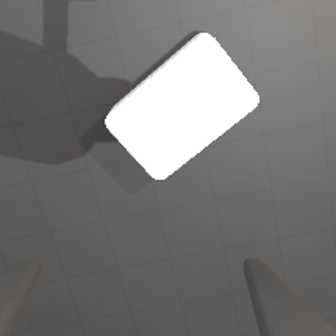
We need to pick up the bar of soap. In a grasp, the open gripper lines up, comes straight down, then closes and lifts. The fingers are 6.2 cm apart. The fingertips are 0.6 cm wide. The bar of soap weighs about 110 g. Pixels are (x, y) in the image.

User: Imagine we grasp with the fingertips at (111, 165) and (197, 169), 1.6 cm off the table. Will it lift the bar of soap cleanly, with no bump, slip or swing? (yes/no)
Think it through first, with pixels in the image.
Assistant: Way in: clear.
The fingers overlap it by 1.1 cm from their tips.
They meet a corner or a slope.
That's too steep for friction to hold.
Answer: no
